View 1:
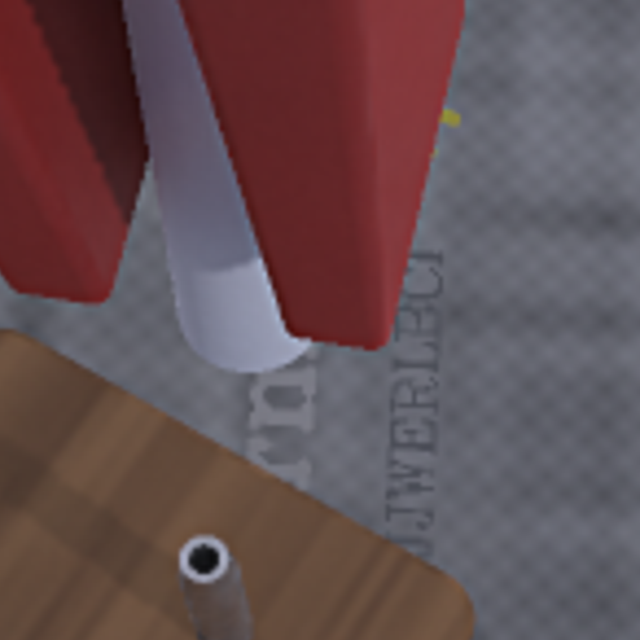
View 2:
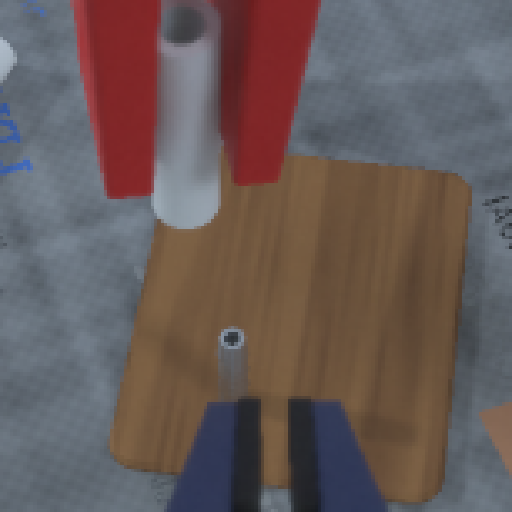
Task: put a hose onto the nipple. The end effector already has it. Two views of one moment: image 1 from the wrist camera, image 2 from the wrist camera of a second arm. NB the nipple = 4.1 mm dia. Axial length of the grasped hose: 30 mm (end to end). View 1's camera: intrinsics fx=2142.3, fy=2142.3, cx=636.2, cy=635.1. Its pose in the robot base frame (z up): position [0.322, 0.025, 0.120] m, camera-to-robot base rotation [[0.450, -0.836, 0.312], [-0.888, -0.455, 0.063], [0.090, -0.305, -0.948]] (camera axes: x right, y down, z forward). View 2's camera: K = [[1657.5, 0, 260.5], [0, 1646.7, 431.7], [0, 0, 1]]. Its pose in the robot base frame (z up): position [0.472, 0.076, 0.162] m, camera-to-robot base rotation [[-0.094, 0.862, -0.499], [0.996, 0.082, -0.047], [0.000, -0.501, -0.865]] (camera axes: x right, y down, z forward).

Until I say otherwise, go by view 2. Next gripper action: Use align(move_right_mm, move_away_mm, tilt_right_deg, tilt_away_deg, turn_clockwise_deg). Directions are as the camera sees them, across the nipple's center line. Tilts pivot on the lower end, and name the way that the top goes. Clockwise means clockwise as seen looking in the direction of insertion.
align(4.7, 3.5, -1, 6, 0)
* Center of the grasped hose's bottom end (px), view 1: (250,314)
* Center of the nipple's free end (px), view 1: (204,559)
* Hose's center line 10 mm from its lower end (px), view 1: (237,201)
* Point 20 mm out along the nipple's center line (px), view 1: (168,439)
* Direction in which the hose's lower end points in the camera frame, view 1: [-0.10, 0.40, 0.91]
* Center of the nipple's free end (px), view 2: (232,338)
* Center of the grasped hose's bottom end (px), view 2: (185,202)
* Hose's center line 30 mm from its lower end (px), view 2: (181,27)
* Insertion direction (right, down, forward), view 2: [0.00, 0.50, 0.87]
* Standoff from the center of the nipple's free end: 33 mm
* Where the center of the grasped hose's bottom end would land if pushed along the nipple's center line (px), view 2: (196,363)
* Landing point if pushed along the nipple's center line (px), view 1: (291,535)
